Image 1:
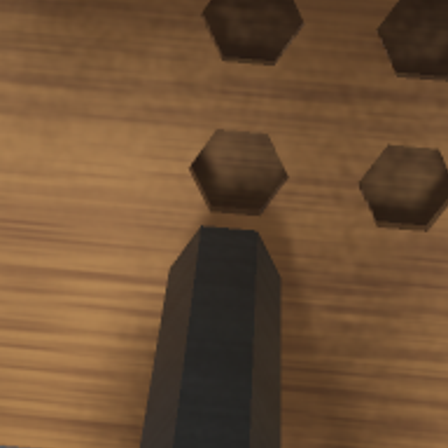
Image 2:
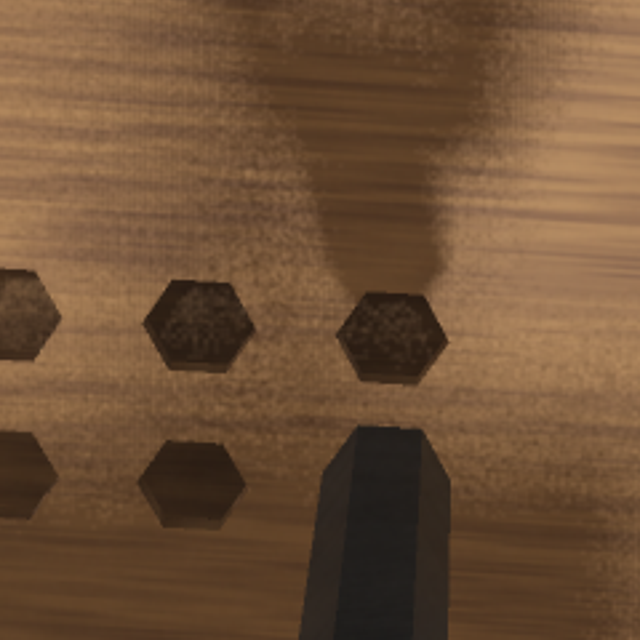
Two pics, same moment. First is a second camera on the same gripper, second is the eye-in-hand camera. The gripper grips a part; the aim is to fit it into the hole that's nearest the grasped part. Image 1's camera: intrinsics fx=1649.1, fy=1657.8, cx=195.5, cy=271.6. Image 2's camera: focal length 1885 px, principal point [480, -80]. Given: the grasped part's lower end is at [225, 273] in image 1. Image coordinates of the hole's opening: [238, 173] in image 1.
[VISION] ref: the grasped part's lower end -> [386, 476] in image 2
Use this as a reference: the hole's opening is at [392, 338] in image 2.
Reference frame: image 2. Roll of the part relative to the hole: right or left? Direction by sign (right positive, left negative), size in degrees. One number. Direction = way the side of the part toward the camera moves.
0

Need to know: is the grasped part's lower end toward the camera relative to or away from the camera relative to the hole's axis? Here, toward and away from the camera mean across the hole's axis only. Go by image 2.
Toward

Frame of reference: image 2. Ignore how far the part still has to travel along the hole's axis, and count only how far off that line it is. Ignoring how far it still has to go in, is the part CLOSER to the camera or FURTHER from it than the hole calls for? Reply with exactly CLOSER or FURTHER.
CLOSER

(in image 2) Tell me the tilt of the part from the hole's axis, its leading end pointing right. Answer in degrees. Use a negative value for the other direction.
0

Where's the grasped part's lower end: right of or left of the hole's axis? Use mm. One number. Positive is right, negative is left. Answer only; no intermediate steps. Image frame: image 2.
0.4
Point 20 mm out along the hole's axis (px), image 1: [232, 230]
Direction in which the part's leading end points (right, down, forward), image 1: [0.05, -0.38, 0.92]
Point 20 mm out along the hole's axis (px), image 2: [385, 430]
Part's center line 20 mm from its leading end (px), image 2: [376, 602]
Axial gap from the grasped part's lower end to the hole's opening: 30.5 mm
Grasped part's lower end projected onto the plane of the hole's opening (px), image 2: [396, 330]
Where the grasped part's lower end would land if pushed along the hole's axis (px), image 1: [234, 180]

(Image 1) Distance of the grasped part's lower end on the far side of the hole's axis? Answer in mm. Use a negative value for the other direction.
1.0

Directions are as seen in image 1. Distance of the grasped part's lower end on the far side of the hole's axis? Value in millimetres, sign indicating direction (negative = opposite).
1.0
